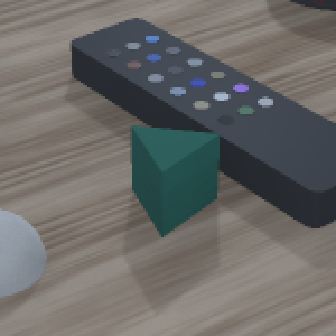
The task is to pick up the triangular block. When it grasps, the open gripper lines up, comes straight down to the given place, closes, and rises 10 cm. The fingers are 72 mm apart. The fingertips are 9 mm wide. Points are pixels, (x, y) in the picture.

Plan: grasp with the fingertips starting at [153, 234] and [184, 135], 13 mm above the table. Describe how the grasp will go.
It's held firmly, and lifts cleanly.
